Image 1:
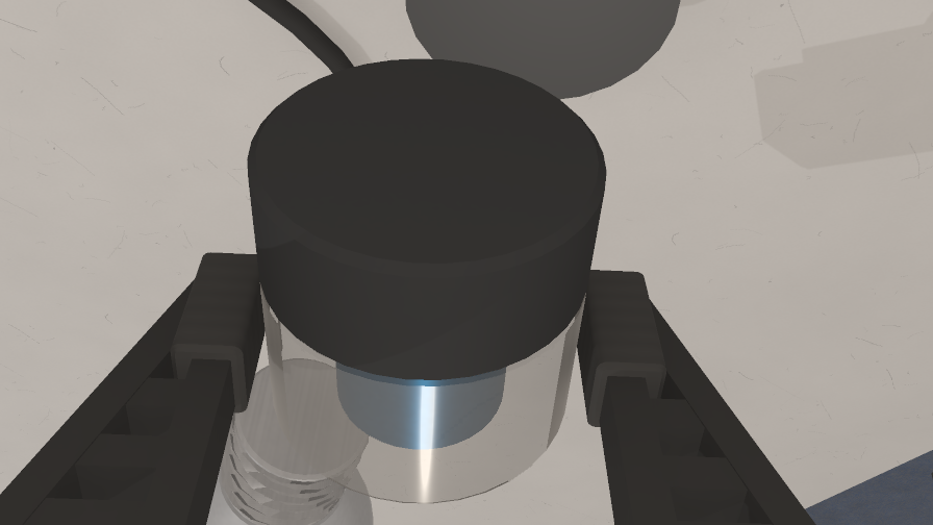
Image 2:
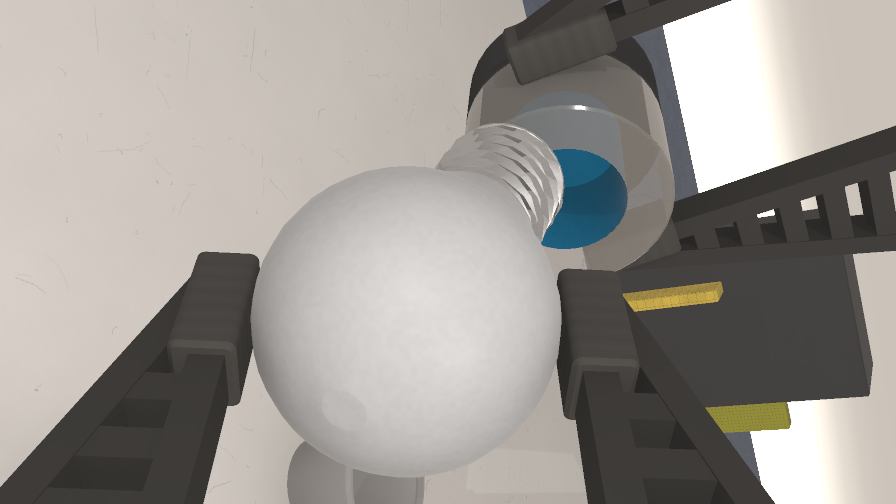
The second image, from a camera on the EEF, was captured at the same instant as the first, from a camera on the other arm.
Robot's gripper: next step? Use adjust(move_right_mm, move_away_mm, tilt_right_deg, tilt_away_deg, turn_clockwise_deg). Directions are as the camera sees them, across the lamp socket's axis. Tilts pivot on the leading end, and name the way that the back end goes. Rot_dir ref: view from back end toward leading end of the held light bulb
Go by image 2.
adjust(8.5, 11.8, 15, 9, 0)
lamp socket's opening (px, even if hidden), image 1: (420, 382)
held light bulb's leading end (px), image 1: (304, 415)
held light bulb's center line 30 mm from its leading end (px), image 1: (270, 511)
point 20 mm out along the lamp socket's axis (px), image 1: (417, 489)
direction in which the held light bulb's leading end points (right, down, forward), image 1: [0.28, -0.57, -0.77]
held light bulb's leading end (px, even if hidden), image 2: (505, 178)
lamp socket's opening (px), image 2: (565, 200)
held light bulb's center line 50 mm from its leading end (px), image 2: (355, 394)
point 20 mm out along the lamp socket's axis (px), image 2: (568, 286)
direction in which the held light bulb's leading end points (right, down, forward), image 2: [0.33, -0.46, 0.82]
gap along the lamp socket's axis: 12 mm
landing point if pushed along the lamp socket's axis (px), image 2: (507, 133)
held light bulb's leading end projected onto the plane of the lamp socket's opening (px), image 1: (298, 349)
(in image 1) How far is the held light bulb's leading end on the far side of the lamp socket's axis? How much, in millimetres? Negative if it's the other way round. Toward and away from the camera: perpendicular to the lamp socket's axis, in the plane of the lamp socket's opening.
6
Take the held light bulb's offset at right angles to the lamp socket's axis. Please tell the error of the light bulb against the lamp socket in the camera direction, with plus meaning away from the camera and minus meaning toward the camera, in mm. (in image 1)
+6 mm
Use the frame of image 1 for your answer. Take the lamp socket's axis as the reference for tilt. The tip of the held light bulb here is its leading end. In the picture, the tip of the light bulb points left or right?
right
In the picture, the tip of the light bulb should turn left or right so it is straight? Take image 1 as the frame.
left
